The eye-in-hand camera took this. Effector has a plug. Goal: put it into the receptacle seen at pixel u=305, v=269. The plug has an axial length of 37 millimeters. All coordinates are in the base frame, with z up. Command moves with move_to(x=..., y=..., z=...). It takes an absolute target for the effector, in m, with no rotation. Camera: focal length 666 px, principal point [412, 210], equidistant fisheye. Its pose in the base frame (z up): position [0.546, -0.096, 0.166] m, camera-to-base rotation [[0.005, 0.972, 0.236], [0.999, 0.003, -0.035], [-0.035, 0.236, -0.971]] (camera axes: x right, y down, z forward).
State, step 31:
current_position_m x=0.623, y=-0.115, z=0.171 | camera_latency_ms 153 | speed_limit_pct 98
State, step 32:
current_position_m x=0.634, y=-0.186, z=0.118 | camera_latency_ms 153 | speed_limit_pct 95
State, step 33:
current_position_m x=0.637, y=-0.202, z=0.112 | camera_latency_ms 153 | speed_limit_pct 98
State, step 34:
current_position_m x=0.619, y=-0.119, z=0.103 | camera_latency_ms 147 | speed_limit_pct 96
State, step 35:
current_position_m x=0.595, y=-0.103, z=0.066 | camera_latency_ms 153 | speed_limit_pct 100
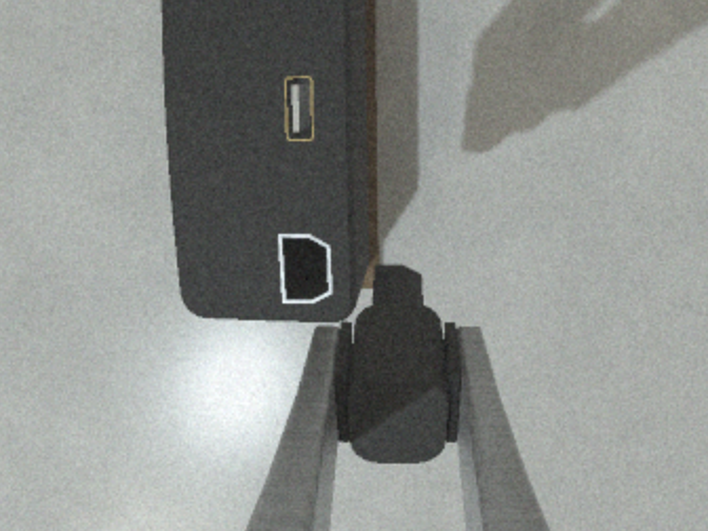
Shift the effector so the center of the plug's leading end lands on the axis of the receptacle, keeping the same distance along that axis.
move_to(x=0.594, y=-0.124, z=0.066)
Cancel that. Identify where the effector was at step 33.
x=0.637, y=-0.202, z=0.112
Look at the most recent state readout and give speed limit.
100%
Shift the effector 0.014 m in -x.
move_to(x=0.581, y=-0.103, z=0.066)
